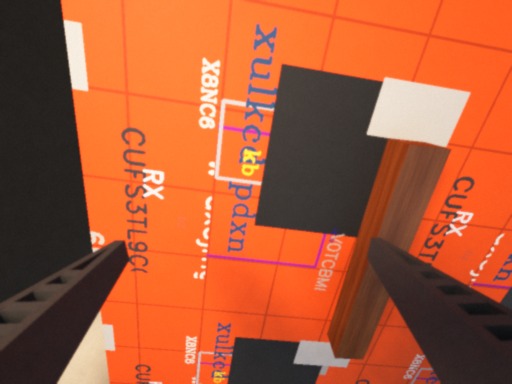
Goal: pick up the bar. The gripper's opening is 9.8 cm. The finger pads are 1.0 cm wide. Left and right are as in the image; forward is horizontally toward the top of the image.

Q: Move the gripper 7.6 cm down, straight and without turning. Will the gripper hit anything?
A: Yes.

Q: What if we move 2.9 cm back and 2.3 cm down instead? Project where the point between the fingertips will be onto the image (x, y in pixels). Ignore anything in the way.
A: (250, 266)

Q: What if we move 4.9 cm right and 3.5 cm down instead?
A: (338, 209)

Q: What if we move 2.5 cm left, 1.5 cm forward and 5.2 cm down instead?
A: (205, 174)

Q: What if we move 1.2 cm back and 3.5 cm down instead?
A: (249, 229)
